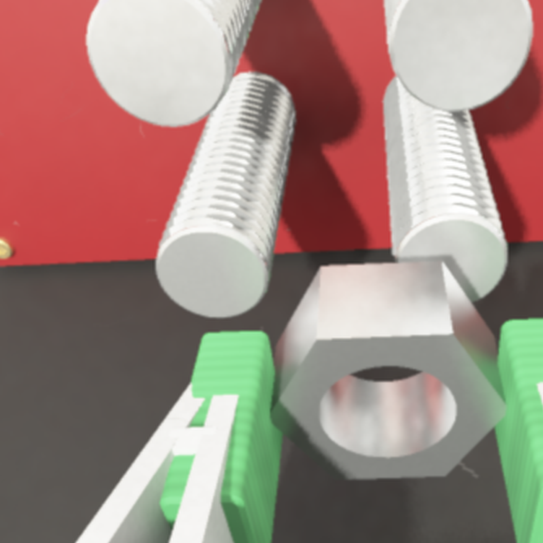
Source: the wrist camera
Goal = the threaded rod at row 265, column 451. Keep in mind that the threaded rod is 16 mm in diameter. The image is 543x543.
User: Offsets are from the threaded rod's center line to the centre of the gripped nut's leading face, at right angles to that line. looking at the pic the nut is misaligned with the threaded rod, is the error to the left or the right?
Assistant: to the left

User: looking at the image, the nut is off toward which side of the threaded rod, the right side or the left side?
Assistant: the left side

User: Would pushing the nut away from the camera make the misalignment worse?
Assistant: Yes

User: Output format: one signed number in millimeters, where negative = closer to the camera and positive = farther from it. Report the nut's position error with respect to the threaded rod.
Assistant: 5.9
